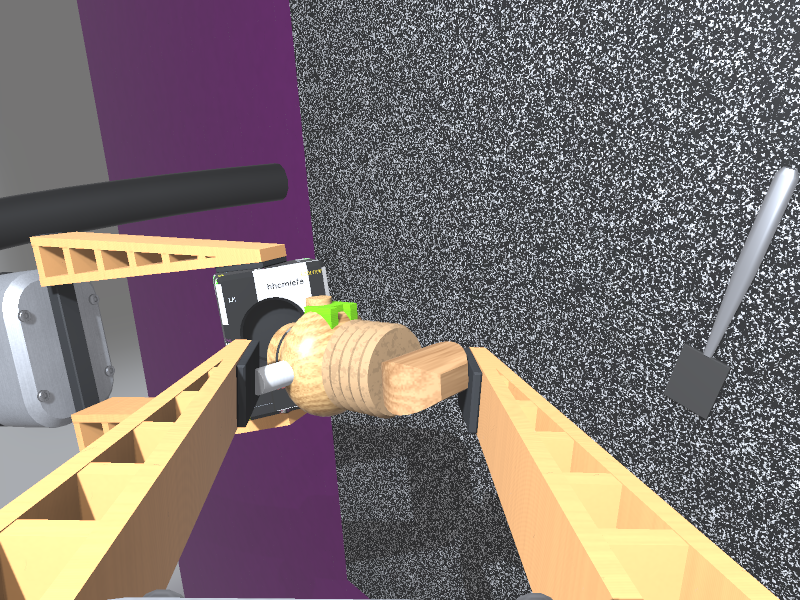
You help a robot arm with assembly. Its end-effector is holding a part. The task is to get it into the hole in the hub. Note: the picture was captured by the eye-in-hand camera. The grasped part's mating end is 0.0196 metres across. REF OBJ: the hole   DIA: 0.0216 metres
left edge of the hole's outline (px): [243, 333]
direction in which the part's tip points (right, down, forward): [-0.78, -0.06, 0.63]
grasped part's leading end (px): [291, 354]
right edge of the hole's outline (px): [306, 329]
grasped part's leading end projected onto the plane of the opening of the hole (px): [280, 341]

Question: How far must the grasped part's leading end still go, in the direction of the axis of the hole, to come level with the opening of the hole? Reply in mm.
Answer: Can't tell exactly from nearly end-on: about 5 to 27 mm. A look from the side would help.
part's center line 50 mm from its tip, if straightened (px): [325, 394]

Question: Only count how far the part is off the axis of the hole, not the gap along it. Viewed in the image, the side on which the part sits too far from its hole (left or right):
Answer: Right
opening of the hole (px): [275, 331]

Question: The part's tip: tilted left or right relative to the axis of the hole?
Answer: left

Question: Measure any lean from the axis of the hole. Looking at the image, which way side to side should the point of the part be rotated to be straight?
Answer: Right
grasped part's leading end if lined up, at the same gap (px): [286, 343]
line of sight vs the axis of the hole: 12°

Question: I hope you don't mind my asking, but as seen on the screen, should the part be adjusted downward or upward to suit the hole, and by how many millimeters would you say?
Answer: Upward, 3.4 mm

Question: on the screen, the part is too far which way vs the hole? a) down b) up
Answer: a
